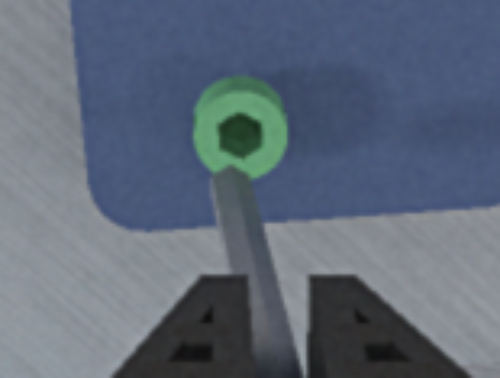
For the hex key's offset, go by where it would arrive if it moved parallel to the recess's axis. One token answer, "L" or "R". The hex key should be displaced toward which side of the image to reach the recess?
R

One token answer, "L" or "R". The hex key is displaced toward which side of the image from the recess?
L

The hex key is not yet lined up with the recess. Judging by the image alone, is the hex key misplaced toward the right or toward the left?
Toward the left

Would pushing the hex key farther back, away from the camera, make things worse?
Yes

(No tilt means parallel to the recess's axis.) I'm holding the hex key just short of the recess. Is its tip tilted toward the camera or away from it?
Away from the camera.

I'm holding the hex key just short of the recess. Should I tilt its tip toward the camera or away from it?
Toward the camera.

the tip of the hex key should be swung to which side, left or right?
right

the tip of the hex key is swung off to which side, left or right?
left
